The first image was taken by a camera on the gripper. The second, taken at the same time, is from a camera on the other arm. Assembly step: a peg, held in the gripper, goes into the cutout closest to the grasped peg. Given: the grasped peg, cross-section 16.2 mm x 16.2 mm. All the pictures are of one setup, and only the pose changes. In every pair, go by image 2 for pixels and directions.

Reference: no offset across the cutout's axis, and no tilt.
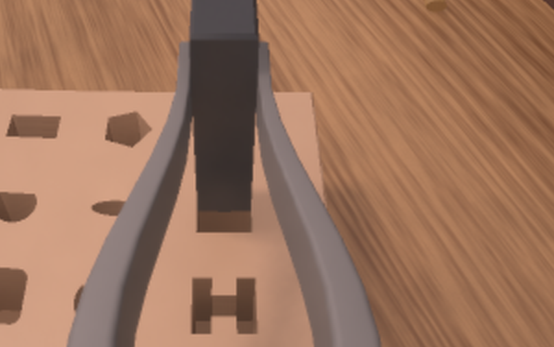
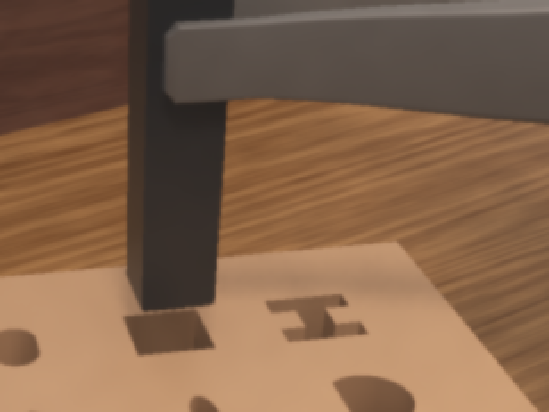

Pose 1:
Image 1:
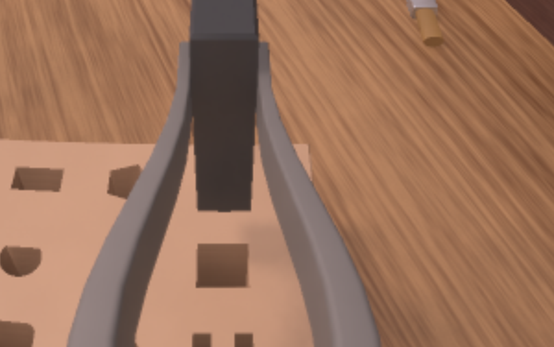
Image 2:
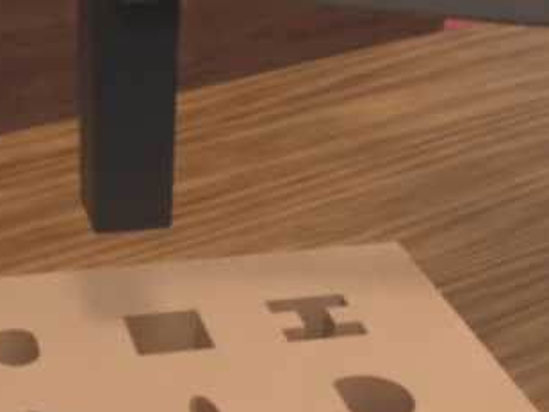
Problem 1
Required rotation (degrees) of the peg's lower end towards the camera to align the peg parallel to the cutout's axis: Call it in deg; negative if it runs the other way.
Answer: 0
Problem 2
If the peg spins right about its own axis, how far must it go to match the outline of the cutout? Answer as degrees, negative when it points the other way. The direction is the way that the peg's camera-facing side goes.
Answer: 0
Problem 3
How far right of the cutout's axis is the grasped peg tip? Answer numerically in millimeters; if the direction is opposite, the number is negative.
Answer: -9.9
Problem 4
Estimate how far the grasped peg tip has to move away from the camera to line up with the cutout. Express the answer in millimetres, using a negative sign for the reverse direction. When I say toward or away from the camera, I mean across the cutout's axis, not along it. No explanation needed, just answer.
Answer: 1.9
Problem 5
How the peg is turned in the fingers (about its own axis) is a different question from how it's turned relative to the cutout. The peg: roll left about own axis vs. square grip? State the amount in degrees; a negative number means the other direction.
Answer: 0
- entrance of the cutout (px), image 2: (168, 331)
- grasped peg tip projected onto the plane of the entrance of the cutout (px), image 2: (123, 335)
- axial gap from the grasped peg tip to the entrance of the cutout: 28.4 mm

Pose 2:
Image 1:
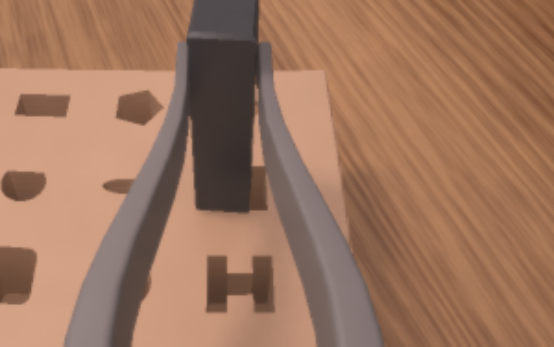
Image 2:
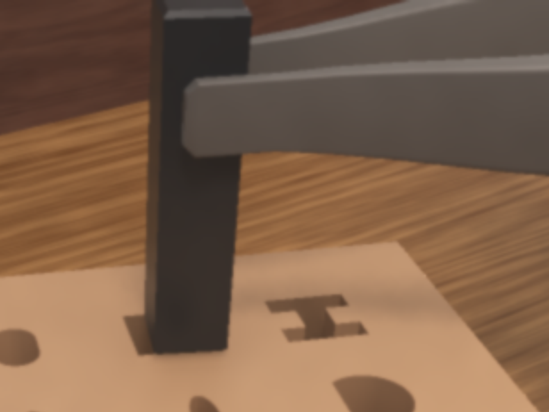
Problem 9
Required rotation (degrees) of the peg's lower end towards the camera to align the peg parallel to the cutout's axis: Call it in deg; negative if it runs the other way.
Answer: 0
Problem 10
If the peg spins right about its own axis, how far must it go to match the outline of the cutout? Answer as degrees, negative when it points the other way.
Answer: 5
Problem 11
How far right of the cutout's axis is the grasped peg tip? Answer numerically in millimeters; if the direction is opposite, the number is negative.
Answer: 3.8
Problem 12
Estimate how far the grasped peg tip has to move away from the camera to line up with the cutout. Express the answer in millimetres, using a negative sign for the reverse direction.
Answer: 3.6
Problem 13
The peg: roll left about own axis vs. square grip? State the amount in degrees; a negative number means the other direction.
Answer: 5
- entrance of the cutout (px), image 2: (168, 331)
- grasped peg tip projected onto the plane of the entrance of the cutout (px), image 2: (184, 340)
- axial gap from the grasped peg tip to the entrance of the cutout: 1.1 mm
